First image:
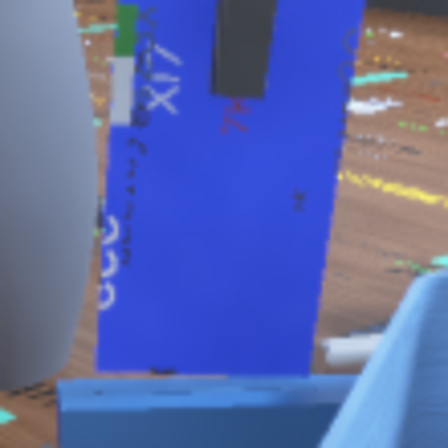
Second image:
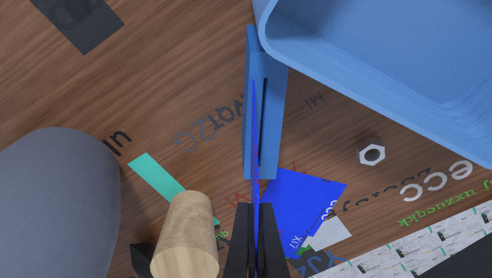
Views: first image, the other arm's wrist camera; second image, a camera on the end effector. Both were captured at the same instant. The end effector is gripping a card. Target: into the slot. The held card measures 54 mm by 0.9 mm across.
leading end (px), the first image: [203, 374]
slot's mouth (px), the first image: [206, 389]
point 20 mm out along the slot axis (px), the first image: [210, 310]
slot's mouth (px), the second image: [261, 126]
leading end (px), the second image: [252, 128]
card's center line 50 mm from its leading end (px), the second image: [253, 189]
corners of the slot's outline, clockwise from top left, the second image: [263, 80], [266, 80], [259, 165], [257, 165]
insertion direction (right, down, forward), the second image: [-0.04, -0.57, 0.82]
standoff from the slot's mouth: 1.8 mm
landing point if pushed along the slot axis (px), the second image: [251, 126]
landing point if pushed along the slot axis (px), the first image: [203, 381]

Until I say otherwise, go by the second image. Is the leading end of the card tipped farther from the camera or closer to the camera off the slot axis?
farther

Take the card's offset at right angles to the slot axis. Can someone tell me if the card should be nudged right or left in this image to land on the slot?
It should be nudged right.

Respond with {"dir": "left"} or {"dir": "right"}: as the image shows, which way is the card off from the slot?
{"dir": "left"}

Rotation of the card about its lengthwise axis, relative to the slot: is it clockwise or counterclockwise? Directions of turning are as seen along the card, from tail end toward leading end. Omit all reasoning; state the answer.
counterclockwise

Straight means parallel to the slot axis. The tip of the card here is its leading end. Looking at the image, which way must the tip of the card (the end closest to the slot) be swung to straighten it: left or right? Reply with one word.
left
